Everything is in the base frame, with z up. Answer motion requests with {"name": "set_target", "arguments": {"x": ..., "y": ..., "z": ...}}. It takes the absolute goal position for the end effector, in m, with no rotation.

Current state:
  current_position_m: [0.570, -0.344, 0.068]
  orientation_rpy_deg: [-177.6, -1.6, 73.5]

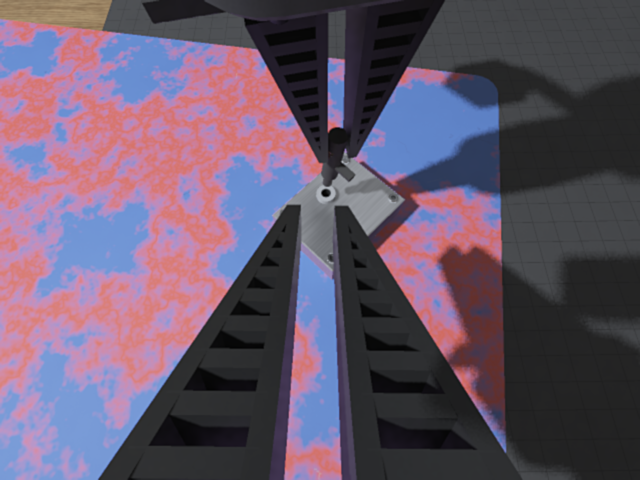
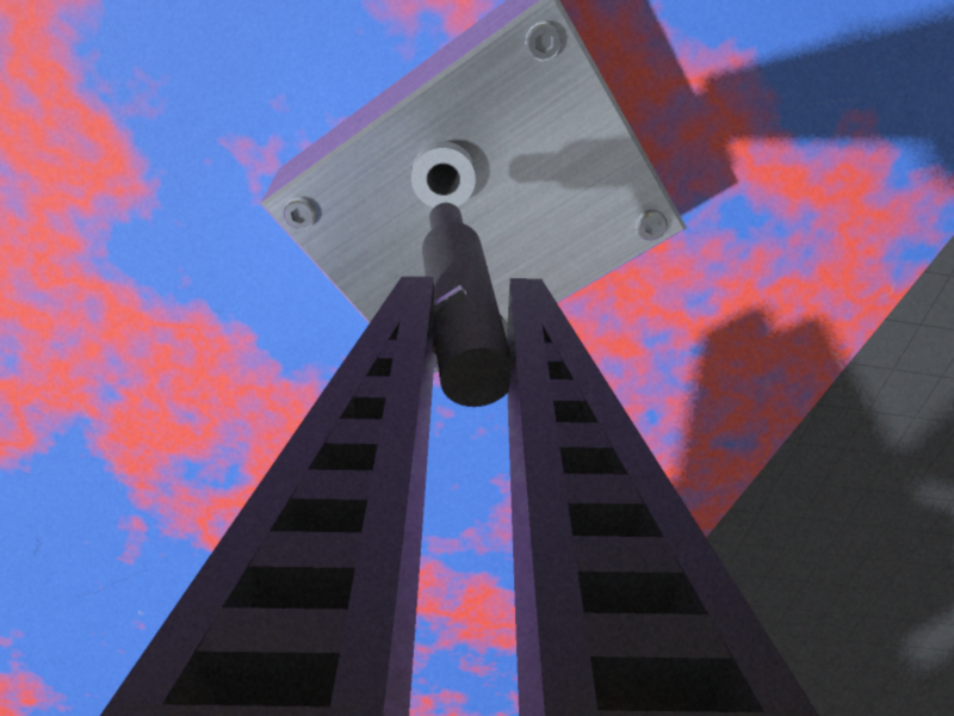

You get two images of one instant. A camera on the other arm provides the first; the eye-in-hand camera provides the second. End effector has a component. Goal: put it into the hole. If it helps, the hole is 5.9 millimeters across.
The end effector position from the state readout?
[0.570, -0.344, 0.068]
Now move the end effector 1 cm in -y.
{"name": "set_target", "arguments": {"x": 0.570, "y": -0.354, "z": 0.068}}
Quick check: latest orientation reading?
[-177.6, -1.6, 73.5]
